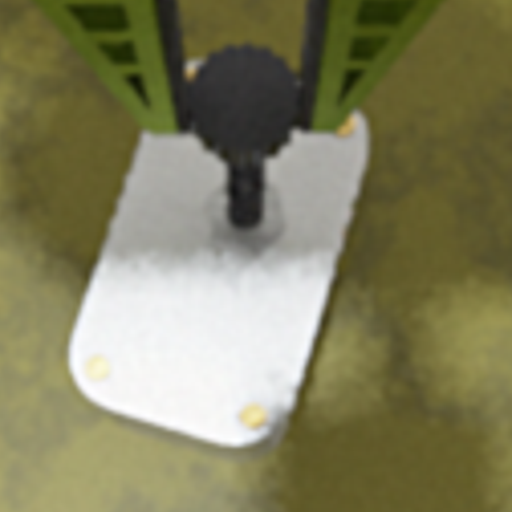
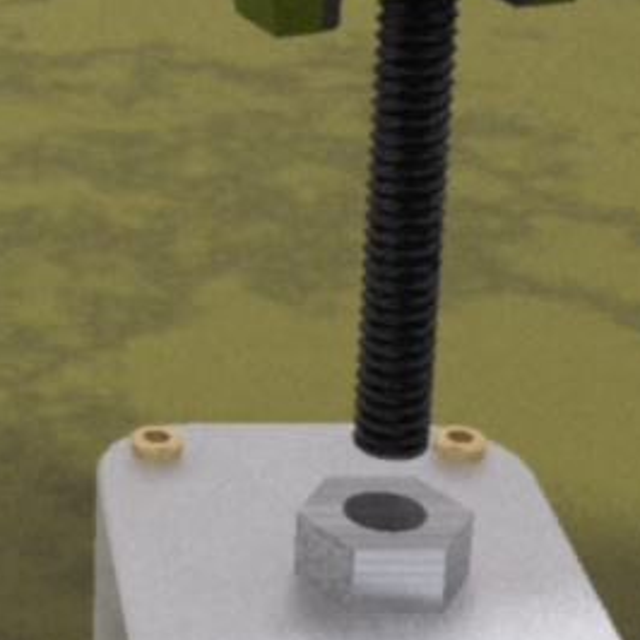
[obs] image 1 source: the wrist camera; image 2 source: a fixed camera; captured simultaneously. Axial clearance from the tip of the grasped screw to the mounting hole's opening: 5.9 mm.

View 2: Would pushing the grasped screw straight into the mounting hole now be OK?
Yes. It's lined up and straight, so slide it straight in.
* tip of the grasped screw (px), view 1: (245, 200)
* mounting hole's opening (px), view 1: (245, 211)
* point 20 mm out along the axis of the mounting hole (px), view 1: (244, 173)
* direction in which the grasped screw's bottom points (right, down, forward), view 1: [0.02, 0.23, 0.97]
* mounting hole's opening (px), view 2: (384, 511)
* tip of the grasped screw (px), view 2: (390, 444)
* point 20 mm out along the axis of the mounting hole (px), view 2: (399, 280)
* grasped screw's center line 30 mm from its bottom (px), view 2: (412, 85)
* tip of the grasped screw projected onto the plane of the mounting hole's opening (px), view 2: (386, 510)
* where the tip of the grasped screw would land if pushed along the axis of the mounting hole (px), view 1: (246, 210)
